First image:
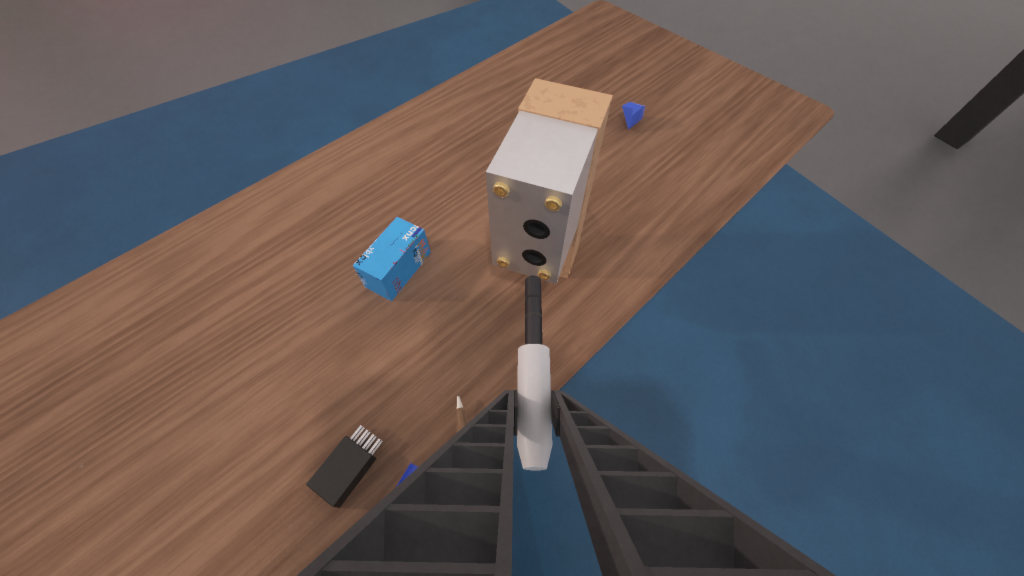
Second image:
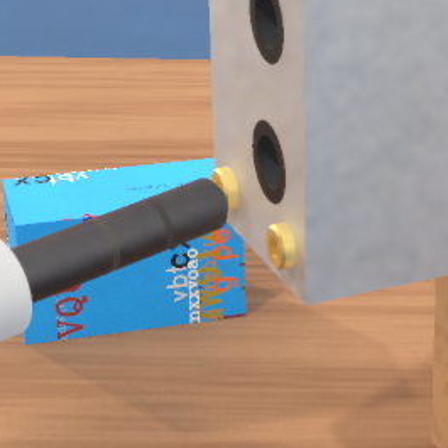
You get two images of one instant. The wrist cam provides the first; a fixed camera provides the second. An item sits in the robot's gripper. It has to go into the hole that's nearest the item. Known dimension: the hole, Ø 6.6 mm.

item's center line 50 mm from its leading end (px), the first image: [534, 406]
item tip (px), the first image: [533, 278]
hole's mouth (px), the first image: [534, 257]
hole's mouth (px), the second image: [268, 162]
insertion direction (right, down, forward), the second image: [0.88, -0.19, 0.43]
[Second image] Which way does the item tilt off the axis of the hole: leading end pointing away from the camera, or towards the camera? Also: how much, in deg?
away, 17°
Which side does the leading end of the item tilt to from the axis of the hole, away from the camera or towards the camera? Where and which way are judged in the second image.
away
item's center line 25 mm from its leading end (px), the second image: [39, 269]
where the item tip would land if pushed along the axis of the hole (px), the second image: [276, 190]
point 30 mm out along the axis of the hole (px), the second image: [22, 205]
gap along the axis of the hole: 0.0077 m
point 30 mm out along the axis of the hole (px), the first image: [508, 321]
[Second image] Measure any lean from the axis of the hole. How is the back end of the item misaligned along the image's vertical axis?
Tilted down
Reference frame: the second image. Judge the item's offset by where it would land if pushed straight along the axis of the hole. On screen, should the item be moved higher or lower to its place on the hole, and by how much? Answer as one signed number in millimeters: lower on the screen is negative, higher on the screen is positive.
+3.4 mm
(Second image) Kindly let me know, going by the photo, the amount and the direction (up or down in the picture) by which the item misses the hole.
Down, 3.4 mm
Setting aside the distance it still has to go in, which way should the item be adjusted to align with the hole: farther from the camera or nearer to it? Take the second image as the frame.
Farther
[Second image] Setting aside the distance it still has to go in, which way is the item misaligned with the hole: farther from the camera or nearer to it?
Nearer
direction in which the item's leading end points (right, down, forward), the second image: [0.68, -0.32, 0.66]
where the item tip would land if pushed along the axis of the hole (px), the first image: [539, 263]
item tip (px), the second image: [215, 201]
